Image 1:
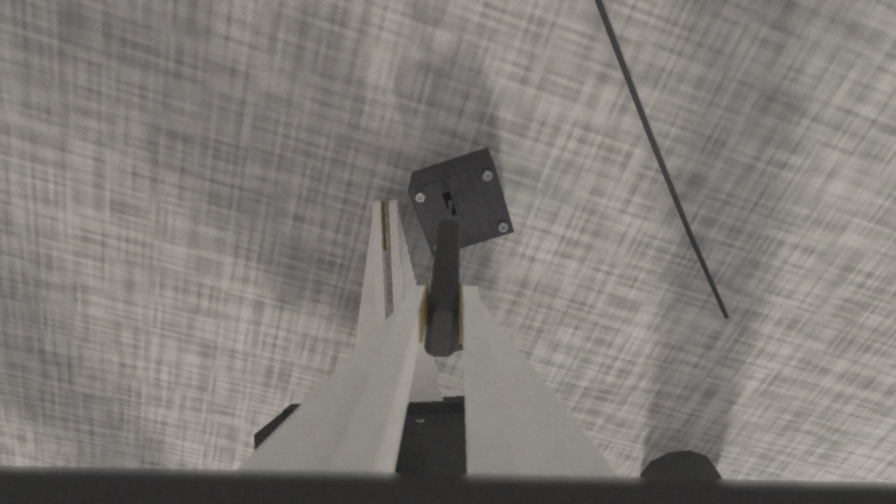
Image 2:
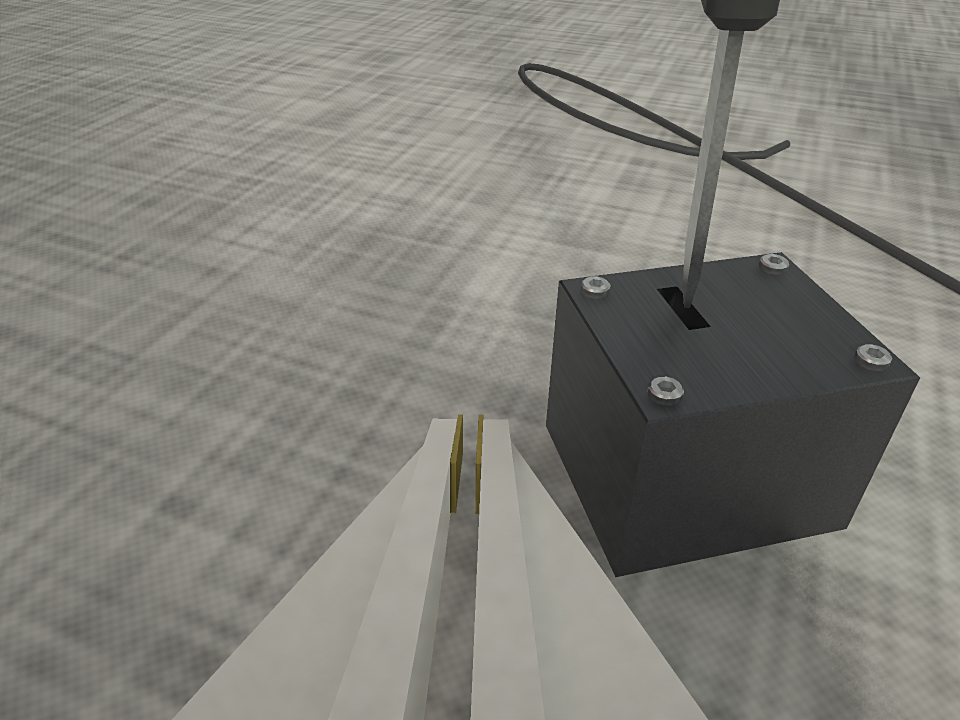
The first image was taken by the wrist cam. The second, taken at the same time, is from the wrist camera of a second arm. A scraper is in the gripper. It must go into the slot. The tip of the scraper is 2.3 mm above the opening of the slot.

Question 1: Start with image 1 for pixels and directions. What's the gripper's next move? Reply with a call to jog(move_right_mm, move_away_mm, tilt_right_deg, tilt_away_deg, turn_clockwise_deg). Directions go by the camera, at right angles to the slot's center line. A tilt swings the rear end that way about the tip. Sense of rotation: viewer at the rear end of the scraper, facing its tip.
jog(-0.1, -0.4, 2, 1, -24)

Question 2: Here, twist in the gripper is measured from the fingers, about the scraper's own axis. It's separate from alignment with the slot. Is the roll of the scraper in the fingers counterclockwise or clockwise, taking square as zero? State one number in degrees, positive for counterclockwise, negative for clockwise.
-5
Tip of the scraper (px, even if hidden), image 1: (449, 206)
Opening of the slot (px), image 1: (449, 204)
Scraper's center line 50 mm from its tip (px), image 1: (447, 240)
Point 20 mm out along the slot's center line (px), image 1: (450, 216)
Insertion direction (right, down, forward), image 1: [-0.01, -0.42, 0.91]
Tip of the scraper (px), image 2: (686, 298)
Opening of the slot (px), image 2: (682, 307)
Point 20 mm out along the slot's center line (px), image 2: (703, 210)
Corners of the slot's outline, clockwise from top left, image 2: (656, 288), (677, 286), (711, 326), (688, 330)
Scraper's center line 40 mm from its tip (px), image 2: (723, 76)
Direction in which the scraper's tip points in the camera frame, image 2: [0.02, 0.80, 0.60]
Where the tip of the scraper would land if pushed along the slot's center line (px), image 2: (683, 308)
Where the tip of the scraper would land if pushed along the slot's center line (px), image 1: (449, 204)
